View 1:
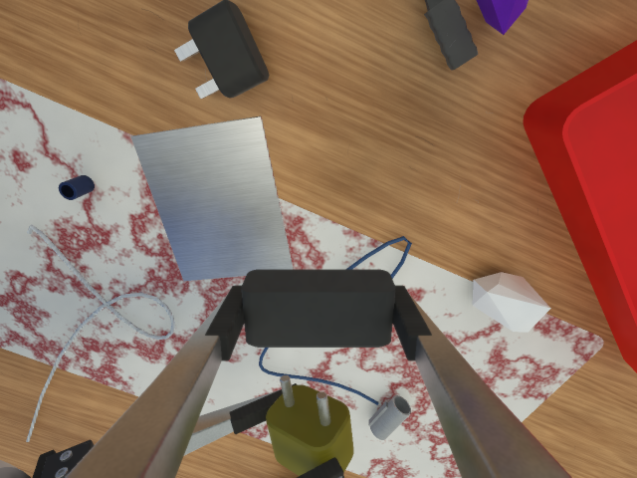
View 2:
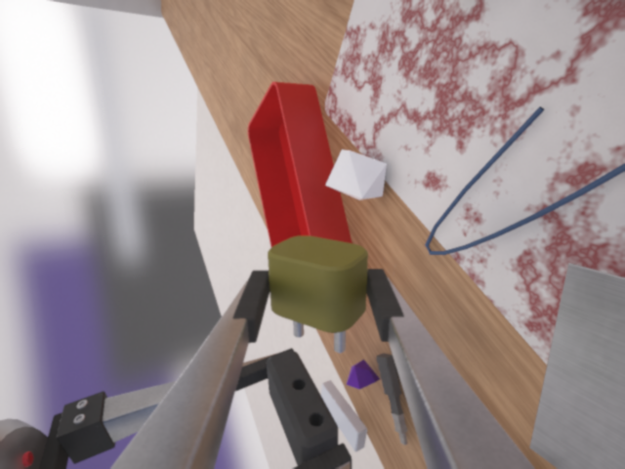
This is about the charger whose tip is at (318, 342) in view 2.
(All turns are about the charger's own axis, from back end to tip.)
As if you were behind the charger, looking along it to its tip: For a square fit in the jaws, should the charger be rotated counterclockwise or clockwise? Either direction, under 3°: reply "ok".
counterclockwise
